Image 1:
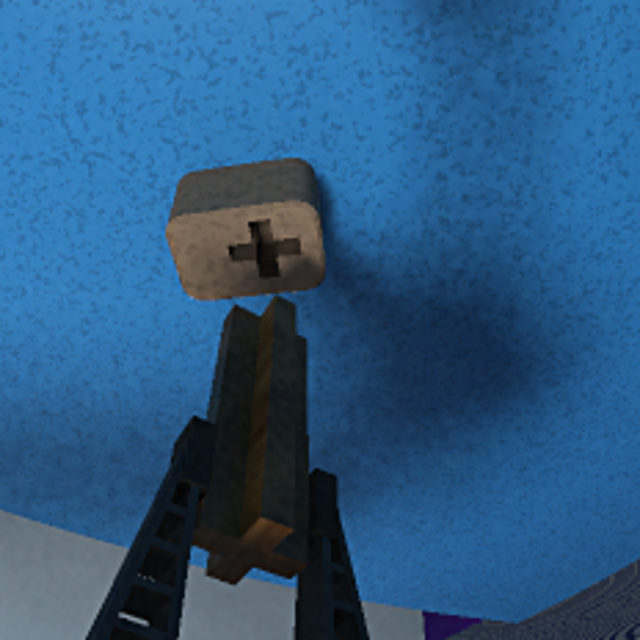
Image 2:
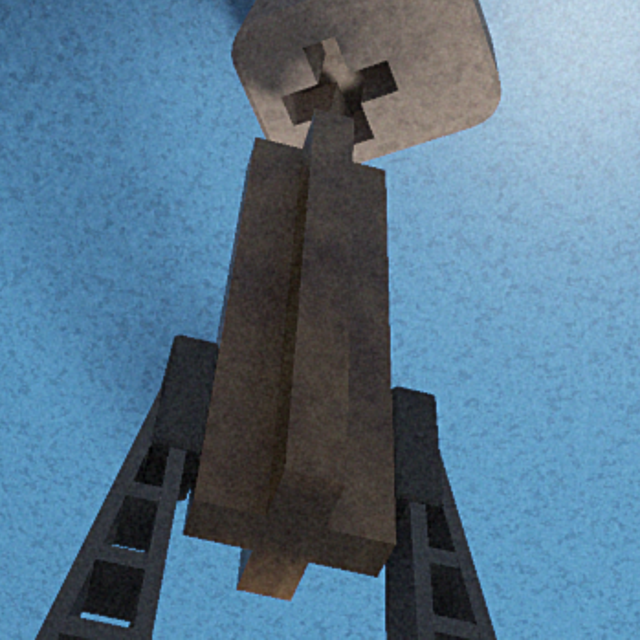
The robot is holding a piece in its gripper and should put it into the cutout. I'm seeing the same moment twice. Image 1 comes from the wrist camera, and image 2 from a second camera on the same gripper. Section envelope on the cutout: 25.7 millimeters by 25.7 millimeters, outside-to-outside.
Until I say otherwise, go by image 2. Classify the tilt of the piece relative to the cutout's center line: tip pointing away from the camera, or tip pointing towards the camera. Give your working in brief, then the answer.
If it were straight, the piece would be seen about 25° from end-on
It's seen about 34° from end-on
Its tail end leans 34 - 25 = 9° away from the camera, so its tip points towards the camera
=> towards

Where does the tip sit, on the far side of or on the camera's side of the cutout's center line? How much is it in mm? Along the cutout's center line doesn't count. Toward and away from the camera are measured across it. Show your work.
Image 2: tip at (315, 169), cutout at (339, 93)
Image 1: tip at (265, 330), cutout at (264, 249)
Let g be the gap along the axis, d the offset away from image 2's camera, and s the offset to the right in image 2
s ≈ -1.2 mm
In image 2 it looks 14.8 mm out along the axis: 0.36 g + 0.93 d + 0.01 s = 14.8
In image 1 it looks 24.5 mm out along the axis: 0.6 g - 0.74 d - 0.3 s = 24.5
Solving: g = 40.5 mm, d = 0.2 mm
=> far side, 0.2 mm

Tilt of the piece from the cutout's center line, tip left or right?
left
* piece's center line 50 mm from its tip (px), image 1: (256, 446)
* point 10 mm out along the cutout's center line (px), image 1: (264, 267)
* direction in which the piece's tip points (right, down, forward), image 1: [0.07, -0.58, 0.81]
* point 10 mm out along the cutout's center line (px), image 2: (335, 109)
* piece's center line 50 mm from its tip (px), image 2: (301, 355)
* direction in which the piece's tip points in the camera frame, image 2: [0.07, -0.58, 0.81]
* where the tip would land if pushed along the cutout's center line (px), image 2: (333, 94)
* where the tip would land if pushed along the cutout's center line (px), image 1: (268, 250)

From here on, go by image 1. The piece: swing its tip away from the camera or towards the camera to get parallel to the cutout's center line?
towards

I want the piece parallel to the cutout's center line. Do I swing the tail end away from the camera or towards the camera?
away
